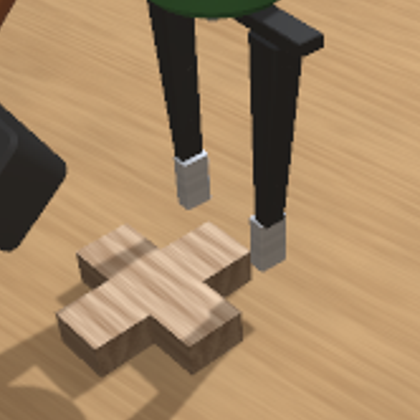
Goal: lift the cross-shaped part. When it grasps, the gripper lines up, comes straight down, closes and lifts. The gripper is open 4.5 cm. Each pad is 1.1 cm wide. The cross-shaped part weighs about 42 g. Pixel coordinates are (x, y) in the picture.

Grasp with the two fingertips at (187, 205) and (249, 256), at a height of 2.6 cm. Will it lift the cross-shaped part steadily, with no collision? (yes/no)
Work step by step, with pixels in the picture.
Way in: clear.
Between the pads: nothing. They close 0.8 cm short of it.
Answer: no
